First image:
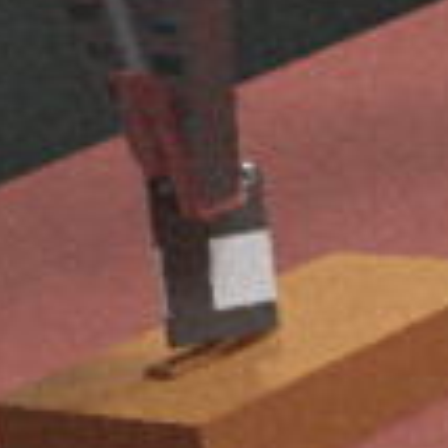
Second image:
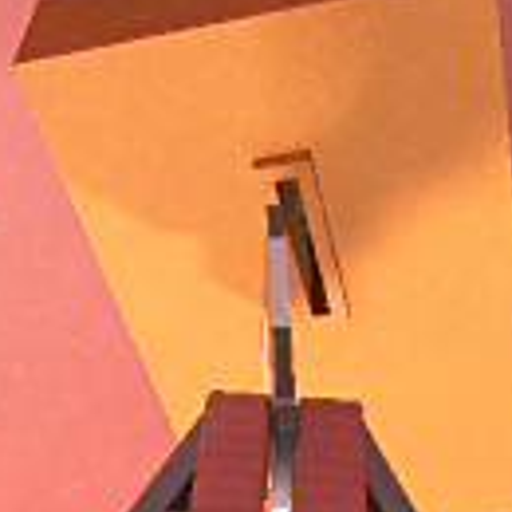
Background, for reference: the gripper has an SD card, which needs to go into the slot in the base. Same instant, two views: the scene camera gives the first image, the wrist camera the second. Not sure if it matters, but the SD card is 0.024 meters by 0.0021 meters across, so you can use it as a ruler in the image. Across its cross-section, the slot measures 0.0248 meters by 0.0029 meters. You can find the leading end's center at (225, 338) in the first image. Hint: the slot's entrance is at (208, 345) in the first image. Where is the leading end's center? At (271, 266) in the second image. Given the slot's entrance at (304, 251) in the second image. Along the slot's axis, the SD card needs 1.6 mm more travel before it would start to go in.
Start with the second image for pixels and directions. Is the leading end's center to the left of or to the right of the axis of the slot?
Left
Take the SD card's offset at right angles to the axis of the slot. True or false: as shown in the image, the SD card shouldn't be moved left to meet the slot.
True
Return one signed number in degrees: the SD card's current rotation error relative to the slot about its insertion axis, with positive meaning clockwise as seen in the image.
14.3
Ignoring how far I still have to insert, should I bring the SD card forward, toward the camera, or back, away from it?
I should bring it forward.
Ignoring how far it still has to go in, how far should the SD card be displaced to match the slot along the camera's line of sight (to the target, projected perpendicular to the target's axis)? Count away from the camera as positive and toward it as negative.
-1.2 mm
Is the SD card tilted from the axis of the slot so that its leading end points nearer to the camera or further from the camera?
Nearer
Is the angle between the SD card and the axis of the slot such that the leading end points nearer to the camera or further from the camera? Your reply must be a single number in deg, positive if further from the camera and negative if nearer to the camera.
-6.8
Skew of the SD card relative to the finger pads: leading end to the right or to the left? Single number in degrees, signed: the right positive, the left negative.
-5.5
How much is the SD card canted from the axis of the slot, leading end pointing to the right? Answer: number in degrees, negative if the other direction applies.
-3.5
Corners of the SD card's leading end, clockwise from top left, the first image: (168, 348), (274, 327), (280, 328), (173, 349)
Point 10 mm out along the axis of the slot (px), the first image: (198, 295)
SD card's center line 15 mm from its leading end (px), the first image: (214, 260)
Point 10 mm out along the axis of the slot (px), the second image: (304, 305)
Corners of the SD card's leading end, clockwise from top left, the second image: (266, 203), (283, 203), (276, 321), (261, 321)
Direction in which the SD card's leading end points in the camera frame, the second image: [0.01, -0.74, 0.67]
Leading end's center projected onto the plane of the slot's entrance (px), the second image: (271, 258)
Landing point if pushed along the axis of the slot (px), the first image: (226, 346)
